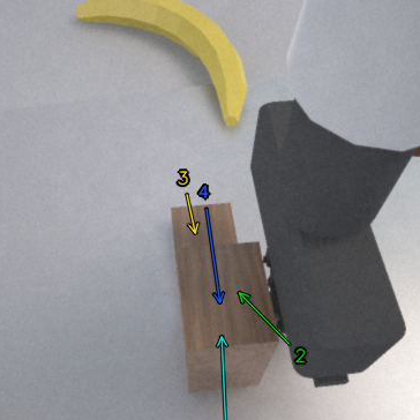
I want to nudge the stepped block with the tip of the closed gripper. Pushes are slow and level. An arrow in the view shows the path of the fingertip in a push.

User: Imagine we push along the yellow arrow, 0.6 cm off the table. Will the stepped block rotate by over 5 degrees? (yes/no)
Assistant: no

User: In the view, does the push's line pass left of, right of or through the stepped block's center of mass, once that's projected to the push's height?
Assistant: Through it

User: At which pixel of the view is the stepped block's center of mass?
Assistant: (217, 306)
